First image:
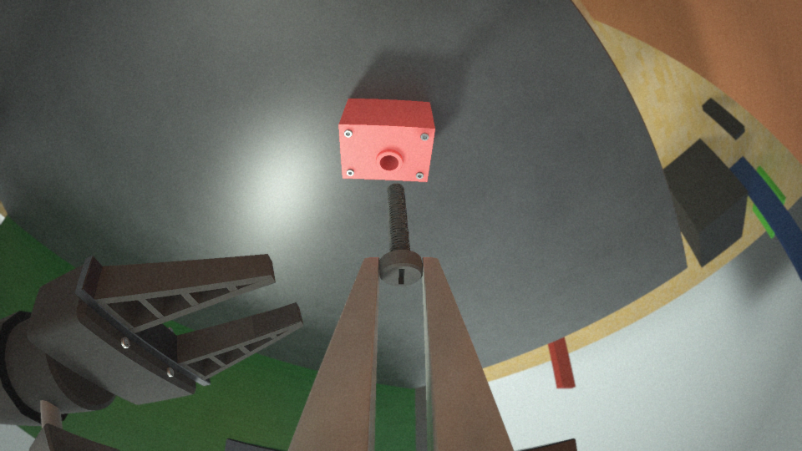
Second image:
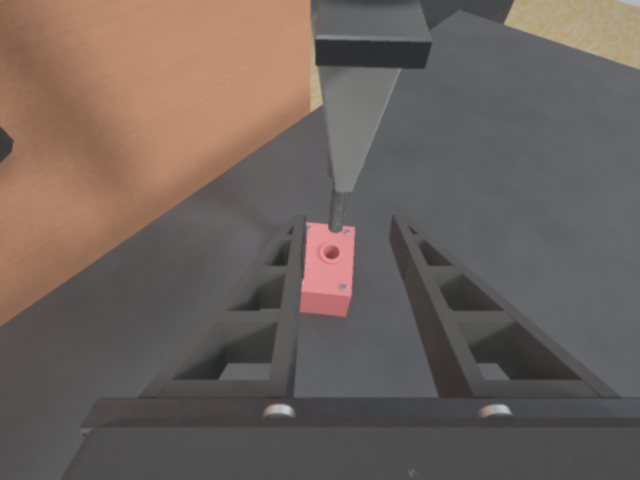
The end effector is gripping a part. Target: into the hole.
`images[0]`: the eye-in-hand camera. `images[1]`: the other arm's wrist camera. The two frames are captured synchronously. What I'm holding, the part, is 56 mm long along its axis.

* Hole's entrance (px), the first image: (389, 163)
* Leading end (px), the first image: (395, 189)
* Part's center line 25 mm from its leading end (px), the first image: (397, 223)
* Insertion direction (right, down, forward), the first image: [0.00, -0.74, 0.68]
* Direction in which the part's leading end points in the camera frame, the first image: [-0.06, -0.76, 0.65]
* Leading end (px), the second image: (335, 227)
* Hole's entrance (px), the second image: (331, 252)
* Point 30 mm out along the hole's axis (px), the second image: (334, 227)
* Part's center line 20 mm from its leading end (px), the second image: (338, 206)
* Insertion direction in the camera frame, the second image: [-0.03, 0.56, 0.83]
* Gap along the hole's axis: 23.5 mm
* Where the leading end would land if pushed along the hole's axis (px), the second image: (333, 247)
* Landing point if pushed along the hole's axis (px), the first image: (396, 164)

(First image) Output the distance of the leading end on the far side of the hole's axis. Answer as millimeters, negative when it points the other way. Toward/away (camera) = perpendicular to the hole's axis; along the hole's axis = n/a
0.8

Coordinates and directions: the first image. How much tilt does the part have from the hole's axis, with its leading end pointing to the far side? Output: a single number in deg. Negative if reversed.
-2

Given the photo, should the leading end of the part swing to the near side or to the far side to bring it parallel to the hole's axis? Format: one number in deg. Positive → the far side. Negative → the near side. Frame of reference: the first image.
2
